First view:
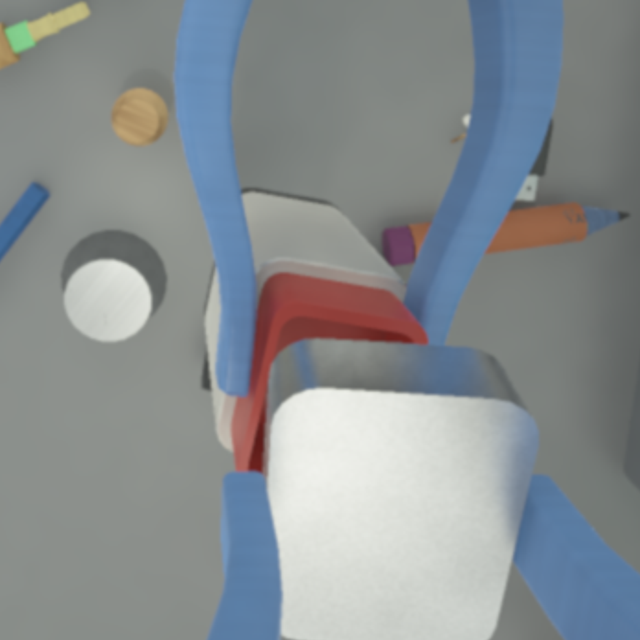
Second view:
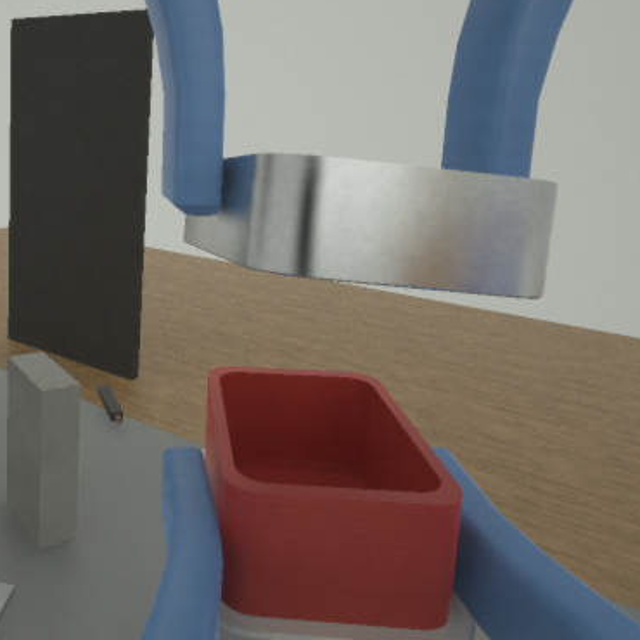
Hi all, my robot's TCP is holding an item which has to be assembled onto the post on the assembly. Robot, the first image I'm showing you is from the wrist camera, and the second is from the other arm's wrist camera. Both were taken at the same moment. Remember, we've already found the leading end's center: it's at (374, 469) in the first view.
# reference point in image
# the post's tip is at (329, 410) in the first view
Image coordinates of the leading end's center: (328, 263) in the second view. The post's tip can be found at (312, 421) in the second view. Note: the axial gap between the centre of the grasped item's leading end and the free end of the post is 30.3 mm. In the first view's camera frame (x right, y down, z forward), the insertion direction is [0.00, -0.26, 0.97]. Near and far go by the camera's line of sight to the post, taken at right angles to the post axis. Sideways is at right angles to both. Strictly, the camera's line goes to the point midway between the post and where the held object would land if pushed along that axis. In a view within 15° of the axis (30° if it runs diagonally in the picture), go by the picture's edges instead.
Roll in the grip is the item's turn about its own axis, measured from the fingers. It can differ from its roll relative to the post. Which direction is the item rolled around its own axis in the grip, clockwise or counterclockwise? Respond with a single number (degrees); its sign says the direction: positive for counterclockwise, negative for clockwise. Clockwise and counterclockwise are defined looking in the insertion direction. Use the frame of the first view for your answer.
0

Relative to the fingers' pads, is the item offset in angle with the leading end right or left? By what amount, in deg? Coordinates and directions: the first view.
Right, 6 deg

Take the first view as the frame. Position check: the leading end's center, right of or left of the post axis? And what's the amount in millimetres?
Right, 3.6 mm

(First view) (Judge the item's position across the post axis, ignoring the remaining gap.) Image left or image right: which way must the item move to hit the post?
Image left

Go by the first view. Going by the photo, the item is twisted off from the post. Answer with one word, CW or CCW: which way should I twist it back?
CW

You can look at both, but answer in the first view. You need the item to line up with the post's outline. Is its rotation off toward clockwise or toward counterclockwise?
It's off toward counterclockwise.

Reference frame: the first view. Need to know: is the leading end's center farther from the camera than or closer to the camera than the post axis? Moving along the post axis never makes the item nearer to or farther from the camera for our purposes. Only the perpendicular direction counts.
Closer

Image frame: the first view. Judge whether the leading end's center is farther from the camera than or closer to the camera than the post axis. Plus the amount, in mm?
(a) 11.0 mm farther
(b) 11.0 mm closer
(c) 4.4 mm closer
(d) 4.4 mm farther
c

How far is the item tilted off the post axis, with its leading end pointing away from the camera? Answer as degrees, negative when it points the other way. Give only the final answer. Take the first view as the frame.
-4

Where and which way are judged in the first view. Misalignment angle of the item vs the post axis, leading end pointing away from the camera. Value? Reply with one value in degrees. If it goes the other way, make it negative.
-4

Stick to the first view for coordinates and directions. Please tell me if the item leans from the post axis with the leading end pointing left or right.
Right
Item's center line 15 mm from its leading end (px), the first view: (388, 531)
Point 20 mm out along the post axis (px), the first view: (350, 462)
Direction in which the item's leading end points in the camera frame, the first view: [0.10, -0.37, 0.92]
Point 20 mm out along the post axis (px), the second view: (320, 314)
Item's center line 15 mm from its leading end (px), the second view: (339, 172)
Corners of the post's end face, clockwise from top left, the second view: (206, 365), (373, 373), (476, 507), (224, 491)
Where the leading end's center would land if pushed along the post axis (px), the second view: (316, 436)
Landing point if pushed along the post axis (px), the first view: (338, 389)

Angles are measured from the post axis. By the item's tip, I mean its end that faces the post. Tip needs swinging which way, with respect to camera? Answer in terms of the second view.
Away from the camera.
